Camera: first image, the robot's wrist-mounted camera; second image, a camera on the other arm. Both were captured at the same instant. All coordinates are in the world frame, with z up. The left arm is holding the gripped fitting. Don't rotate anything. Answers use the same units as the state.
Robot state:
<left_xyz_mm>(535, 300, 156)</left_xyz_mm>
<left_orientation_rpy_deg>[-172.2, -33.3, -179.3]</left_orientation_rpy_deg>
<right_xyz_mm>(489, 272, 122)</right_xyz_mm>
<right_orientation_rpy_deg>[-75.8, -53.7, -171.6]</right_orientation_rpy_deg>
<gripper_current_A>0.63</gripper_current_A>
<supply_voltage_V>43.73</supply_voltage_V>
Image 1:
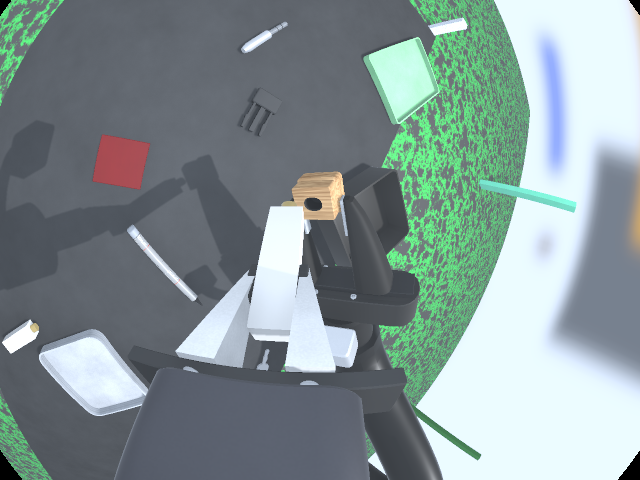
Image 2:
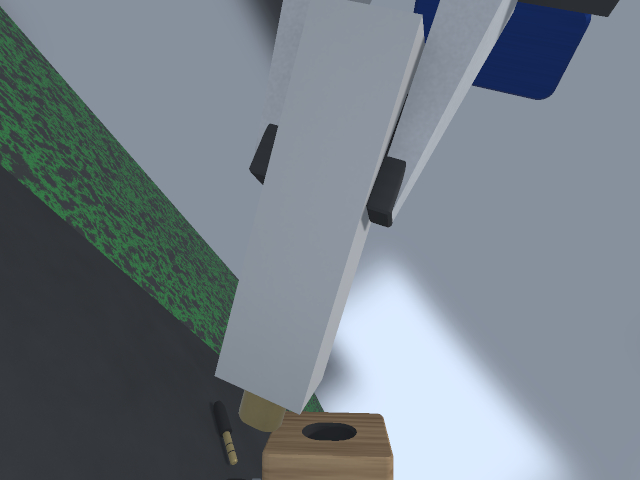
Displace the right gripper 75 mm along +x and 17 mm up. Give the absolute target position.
(564, 272, 139)
